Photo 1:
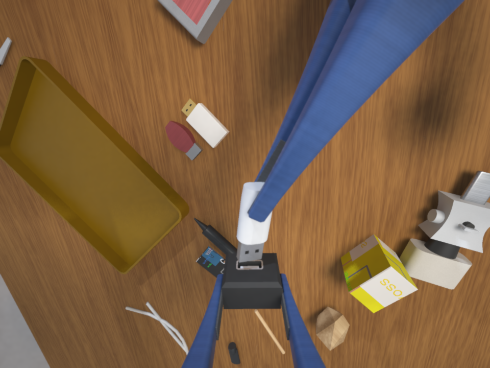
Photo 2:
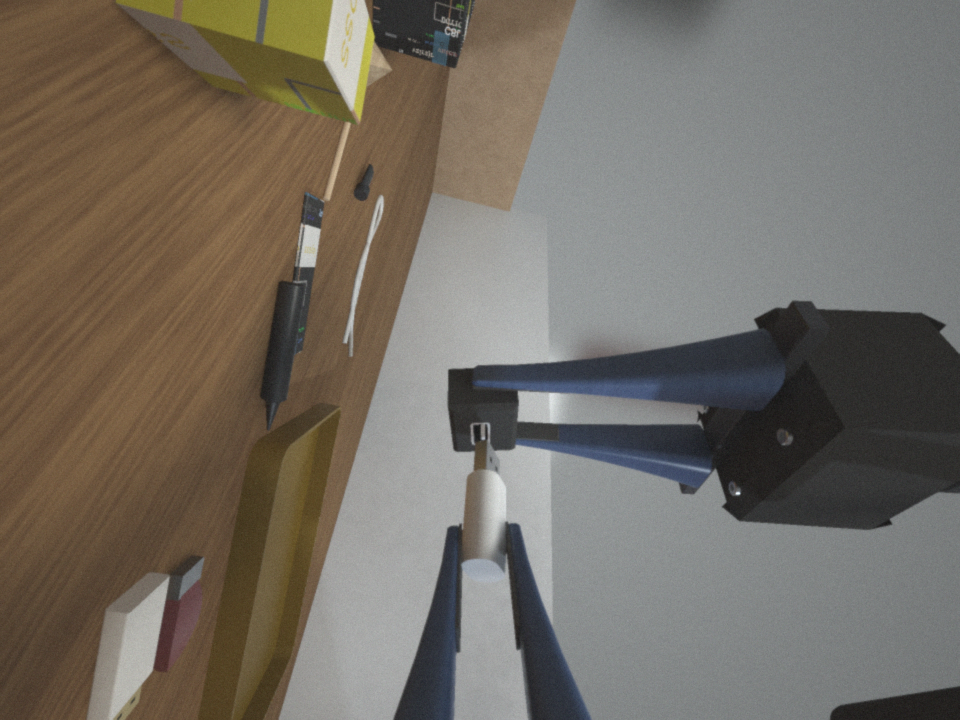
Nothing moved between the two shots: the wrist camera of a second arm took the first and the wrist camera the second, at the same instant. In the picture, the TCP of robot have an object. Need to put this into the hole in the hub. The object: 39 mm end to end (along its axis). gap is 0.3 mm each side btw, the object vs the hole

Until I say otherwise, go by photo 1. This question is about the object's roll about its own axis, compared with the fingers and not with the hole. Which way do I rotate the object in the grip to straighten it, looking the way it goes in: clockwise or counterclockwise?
clockwise
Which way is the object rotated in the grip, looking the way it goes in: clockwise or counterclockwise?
counterclockwise
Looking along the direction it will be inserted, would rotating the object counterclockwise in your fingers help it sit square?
No
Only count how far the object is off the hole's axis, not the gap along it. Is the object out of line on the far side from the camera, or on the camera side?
On the camera side, 2.2 mm.
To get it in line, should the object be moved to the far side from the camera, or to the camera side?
To the far side from the camera, 2.2 mm.
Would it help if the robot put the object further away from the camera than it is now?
Yes
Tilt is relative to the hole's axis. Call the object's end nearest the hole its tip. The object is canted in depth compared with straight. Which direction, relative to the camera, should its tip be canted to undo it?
Away from the camera
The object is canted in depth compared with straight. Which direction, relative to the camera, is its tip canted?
Toward the camera
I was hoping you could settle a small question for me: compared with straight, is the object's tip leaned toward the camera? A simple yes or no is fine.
Yes
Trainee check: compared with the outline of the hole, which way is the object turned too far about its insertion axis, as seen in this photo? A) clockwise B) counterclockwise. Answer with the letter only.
B
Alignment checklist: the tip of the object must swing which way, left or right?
right
